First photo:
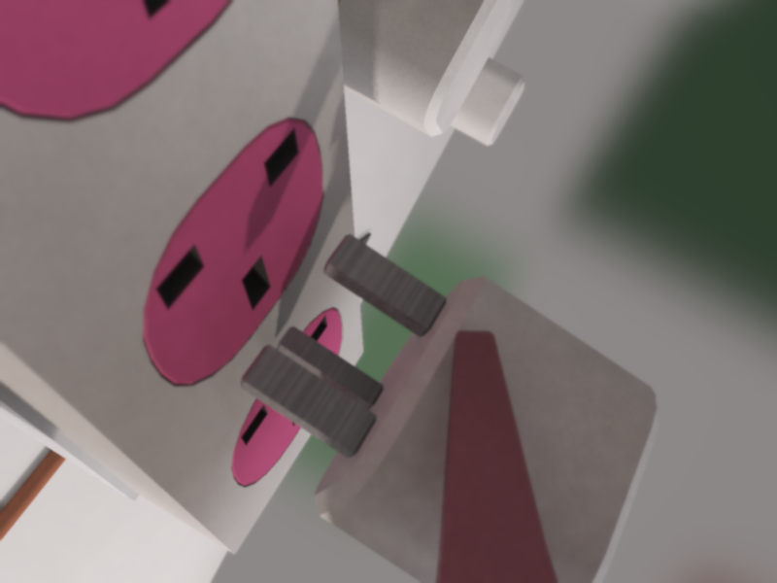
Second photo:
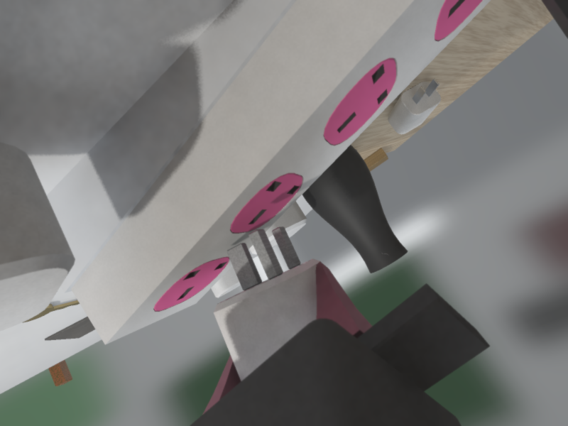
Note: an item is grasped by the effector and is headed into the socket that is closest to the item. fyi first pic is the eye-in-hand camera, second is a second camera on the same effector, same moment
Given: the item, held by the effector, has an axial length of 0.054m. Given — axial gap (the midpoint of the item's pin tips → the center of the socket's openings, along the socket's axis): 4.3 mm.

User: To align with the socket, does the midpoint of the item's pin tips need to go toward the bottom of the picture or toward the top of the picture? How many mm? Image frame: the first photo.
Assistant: 6.9 mm up
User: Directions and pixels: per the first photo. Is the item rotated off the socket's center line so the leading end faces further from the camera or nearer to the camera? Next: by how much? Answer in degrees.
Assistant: 16° nearer
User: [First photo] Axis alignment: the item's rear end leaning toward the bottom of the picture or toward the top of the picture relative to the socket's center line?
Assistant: down
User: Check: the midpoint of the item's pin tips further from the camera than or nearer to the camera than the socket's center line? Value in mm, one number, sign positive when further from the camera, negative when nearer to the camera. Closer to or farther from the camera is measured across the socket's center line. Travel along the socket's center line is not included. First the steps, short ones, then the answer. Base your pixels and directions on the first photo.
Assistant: The first photo: leading end at (287, 326), socket at (247, 255)
The second photo: leading end at (249, 239), socket at (269, 204)
Let g be the gap along the axis, d the offset away from the first photo's camera, and s the offset downward in the first photo
s ≈ 6.9 mm
In the first photo it looks 10.5 mm out along the axis: 0.89 g + 0.45 d - 0.02 s = 10.5
In the second photo it looks -16.1 mm across the axis (right is positive): -0.77 d - 0.64 s = -16.1
Solving: g = 4.3 mm, d = 15.2 mm
Answer: 15.2
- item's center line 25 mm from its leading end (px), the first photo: (416, 412)
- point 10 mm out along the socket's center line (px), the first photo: (307, 284)
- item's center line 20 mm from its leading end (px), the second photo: (268, 282)
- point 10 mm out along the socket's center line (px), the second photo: (284, 222)
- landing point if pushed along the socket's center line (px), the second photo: (243, 231)
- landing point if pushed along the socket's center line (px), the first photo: (265, 315)
